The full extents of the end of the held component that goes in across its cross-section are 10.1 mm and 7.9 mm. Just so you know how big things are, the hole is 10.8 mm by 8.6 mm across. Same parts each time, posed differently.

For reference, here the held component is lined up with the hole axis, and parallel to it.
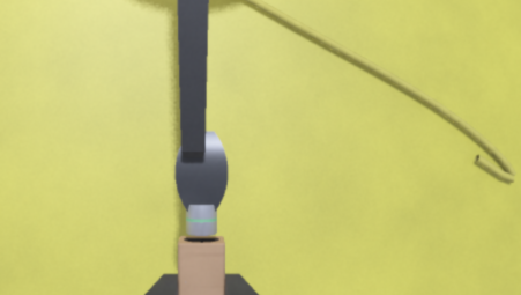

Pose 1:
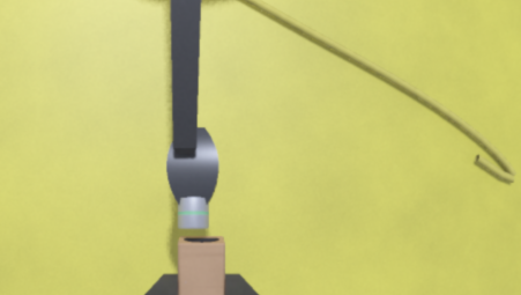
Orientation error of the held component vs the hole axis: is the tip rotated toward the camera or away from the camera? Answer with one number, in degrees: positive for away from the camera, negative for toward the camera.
-10
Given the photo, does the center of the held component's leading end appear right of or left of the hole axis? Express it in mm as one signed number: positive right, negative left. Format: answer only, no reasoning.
-2.6

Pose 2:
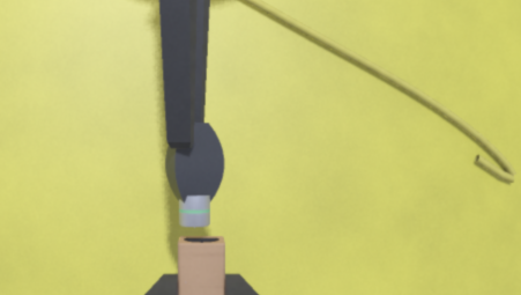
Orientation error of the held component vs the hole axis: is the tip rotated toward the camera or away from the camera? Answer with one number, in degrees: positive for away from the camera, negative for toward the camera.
0
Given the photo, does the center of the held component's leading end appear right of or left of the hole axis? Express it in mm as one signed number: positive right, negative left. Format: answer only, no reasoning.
-2.2

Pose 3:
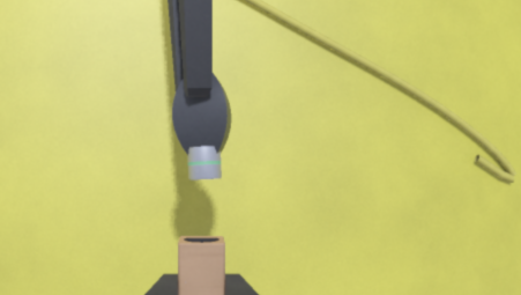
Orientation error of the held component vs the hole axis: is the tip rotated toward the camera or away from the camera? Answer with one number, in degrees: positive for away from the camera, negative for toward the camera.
-3
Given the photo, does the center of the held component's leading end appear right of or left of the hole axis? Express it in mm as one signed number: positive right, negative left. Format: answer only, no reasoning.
1.1

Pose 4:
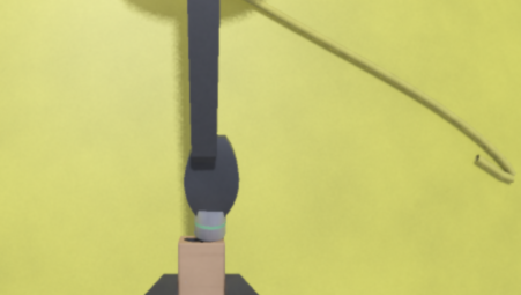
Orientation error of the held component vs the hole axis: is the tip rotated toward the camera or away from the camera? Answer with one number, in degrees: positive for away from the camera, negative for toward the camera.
17
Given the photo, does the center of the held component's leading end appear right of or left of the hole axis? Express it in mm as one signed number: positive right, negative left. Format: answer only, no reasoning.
2.7

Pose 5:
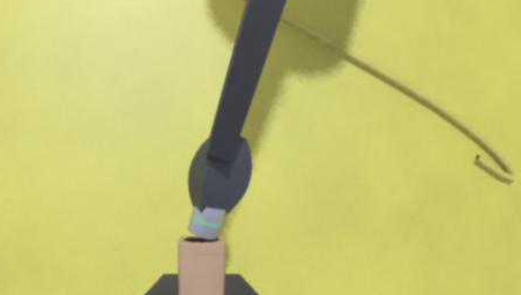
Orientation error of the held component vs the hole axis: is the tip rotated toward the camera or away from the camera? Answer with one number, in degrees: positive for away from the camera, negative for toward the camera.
8
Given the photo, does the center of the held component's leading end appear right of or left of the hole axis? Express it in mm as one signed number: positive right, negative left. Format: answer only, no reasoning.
0.2
